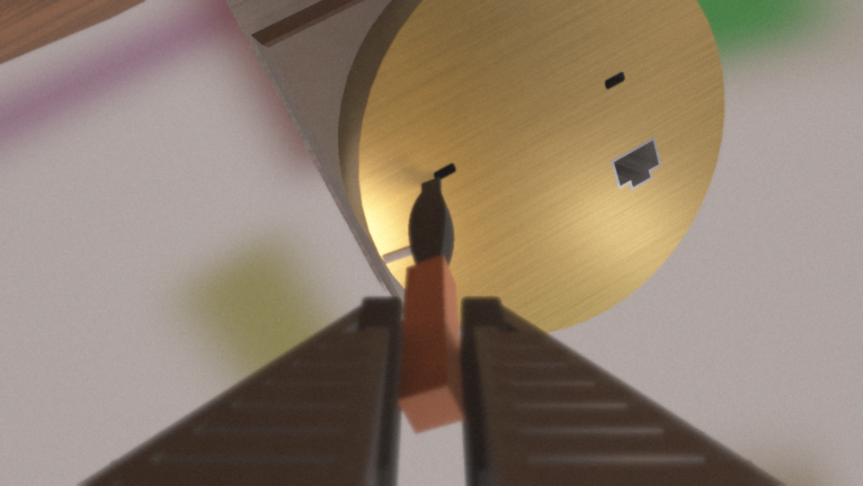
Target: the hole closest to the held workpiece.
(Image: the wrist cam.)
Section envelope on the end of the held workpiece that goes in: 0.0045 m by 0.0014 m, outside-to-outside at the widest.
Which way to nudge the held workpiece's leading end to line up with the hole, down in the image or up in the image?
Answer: up

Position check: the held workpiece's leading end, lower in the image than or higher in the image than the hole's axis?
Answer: lower

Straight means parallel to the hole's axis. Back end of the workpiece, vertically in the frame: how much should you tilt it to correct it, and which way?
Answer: 8°, up

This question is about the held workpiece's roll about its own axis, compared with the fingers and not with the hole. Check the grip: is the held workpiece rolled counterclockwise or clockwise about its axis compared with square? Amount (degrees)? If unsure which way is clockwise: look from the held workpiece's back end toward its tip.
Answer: 21° counterclockwise
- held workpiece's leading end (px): (431, 182)
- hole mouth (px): (444, 172)
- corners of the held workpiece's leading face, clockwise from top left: (421, 183), (439, 176), (441, 181), (423, 188)
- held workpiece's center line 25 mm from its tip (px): (431, 234)
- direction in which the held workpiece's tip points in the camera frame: [0.00, -0.49, 0.87]

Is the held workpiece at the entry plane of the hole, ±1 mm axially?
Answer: yes
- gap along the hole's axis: 0.9 mm
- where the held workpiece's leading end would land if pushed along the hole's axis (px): (430, 181)
